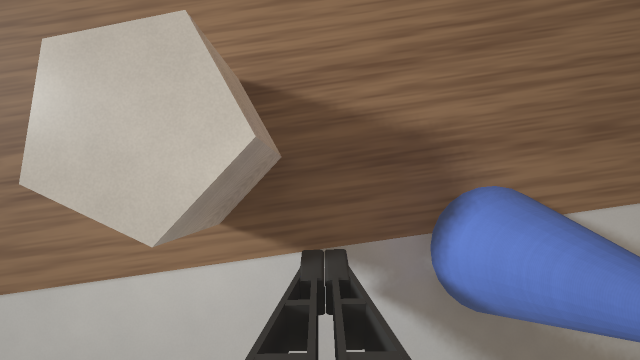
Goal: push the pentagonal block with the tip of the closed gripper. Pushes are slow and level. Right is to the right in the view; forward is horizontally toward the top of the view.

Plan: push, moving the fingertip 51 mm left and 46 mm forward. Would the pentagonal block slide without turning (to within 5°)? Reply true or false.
true
